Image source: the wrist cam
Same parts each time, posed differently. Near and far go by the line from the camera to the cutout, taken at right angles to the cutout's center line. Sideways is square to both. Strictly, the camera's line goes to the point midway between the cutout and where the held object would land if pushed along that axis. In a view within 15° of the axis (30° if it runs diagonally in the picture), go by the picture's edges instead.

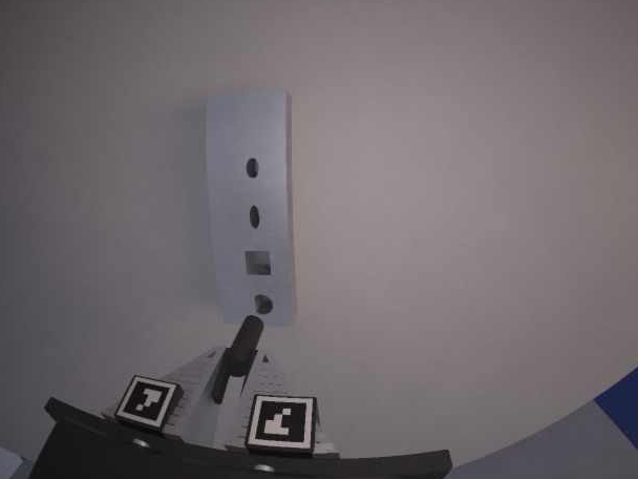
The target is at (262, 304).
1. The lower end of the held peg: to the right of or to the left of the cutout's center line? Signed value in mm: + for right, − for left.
0.2

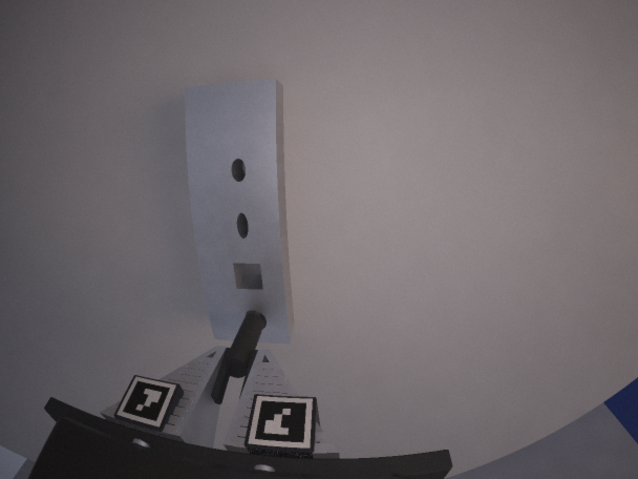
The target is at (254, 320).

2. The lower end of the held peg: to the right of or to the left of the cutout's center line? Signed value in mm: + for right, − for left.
-0.1

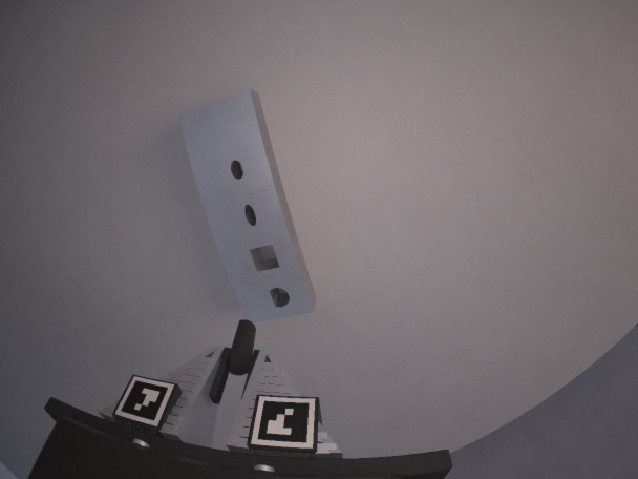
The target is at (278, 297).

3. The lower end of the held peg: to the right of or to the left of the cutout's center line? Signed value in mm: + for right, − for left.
-8.4
